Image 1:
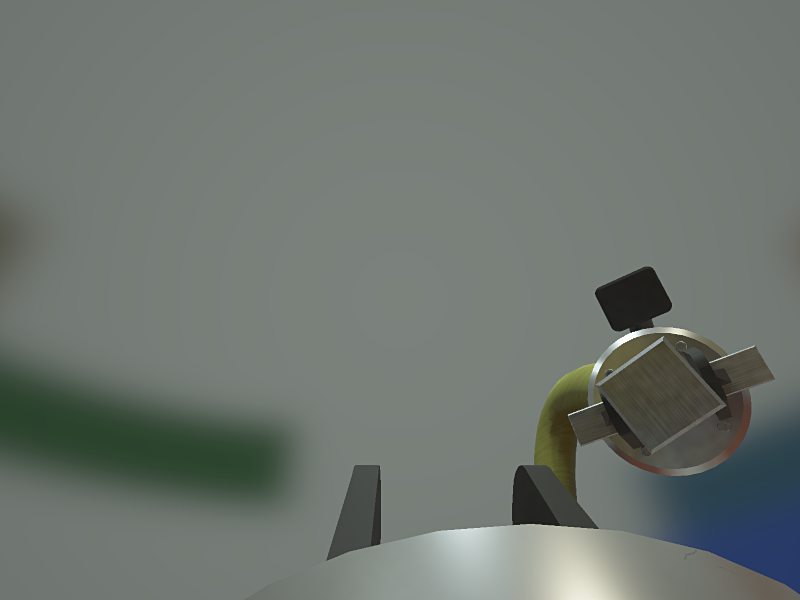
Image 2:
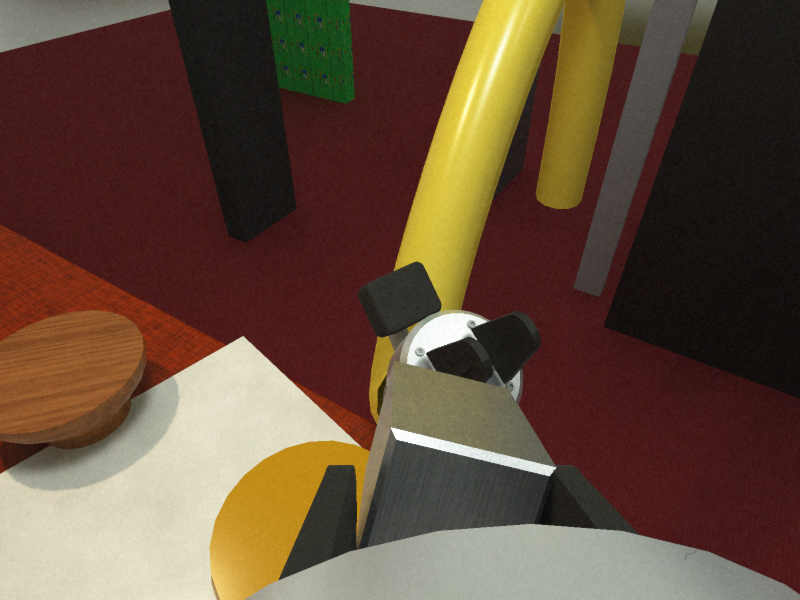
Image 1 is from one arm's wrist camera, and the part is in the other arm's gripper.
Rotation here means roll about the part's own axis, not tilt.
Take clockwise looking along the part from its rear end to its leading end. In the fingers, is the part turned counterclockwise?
no
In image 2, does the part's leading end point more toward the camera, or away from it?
away
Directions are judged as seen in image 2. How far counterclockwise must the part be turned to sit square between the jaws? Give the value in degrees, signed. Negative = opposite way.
14.3
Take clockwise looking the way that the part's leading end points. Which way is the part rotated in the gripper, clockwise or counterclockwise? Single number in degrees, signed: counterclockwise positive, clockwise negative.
-14.3
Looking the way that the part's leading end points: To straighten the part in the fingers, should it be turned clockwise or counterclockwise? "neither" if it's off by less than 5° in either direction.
counterclockwise
